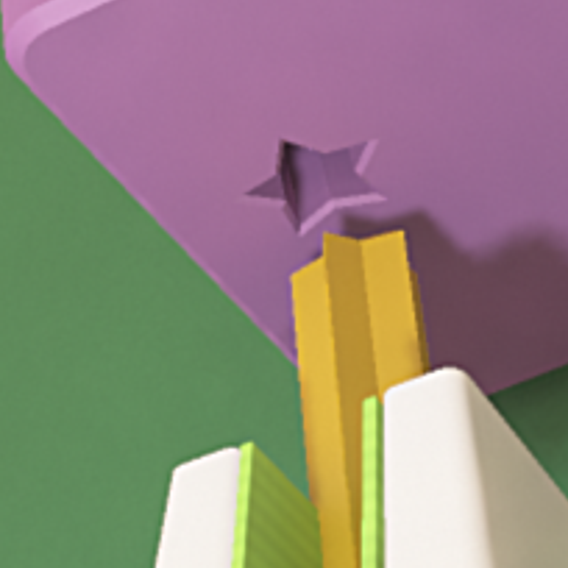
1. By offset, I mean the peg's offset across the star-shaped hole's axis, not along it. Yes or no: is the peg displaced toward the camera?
No
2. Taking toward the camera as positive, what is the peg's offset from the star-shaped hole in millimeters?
-5.8 mm
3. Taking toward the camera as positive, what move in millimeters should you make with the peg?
5.8 mm
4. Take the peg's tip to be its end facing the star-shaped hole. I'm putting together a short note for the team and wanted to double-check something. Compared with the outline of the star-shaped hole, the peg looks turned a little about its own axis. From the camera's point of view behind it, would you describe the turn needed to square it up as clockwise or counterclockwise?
Clockwise
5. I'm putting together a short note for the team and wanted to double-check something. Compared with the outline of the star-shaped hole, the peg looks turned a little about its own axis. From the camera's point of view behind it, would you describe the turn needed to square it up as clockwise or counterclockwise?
Clockwise
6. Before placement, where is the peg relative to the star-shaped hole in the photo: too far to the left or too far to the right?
It's too far to the right.
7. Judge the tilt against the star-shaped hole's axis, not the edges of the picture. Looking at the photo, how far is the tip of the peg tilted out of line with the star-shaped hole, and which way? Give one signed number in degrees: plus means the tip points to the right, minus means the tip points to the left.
5.8°
